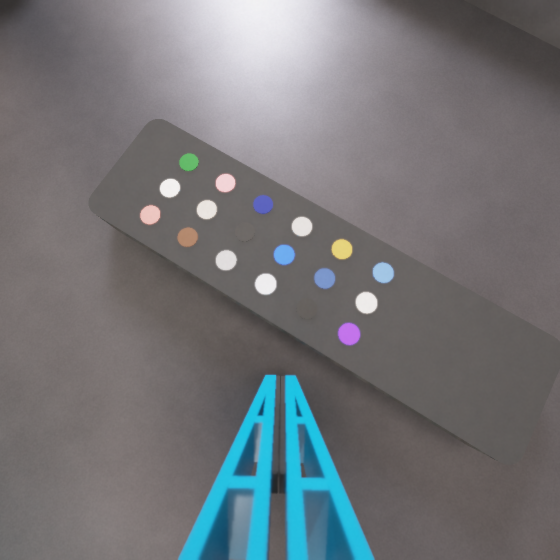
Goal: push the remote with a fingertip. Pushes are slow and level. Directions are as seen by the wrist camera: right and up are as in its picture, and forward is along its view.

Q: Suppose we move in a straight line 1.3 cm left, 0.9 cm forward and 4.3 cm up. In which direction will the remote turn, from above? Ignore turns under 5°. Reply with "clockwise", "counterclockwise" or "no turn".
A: clockwise

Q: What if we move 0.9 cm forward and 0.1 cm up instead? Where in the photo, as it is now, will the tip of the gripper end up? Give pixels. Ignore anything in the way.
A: [279, 371]

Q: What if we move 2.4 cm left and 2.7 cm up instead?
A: [208, 304]

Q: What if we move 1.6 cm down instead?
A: [280, 431]
